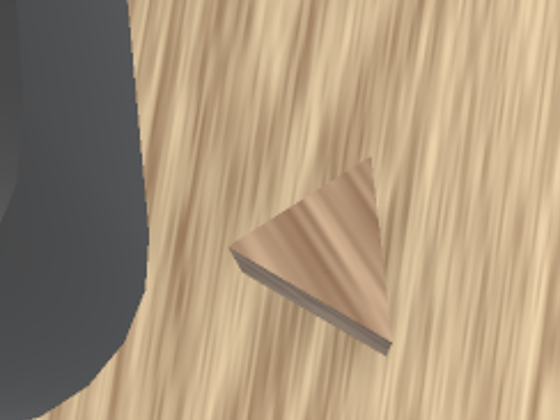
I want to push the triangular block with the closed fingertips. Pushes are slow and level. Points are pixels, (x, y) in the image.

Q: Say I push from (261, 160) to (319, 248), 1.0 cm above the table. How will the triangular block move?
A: It slides along with almost no turn.
